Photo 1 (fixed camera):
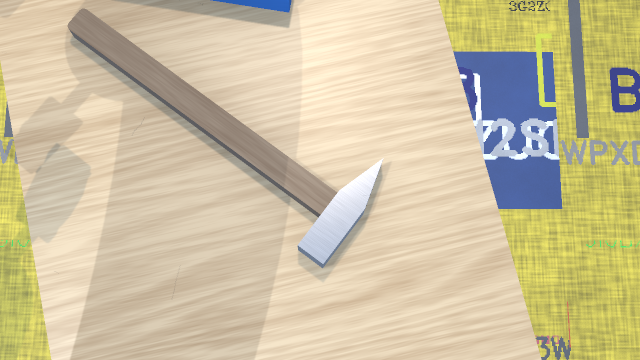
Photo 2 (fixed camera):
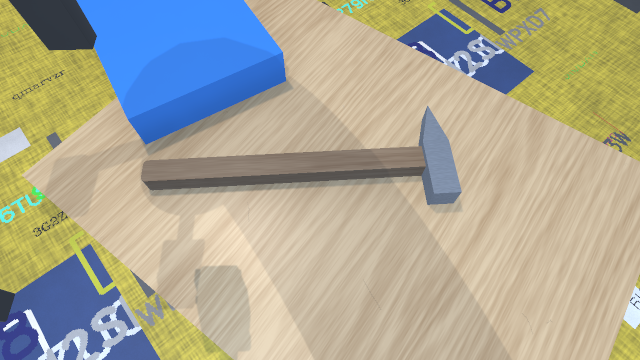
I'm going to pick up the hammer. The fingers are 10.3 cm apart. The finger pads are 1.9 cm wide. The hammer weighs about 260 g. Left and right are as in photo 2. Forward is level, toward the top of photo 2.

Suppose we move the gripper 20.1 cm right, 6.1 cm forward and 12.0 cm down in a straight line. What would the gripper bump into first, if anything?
Nothing
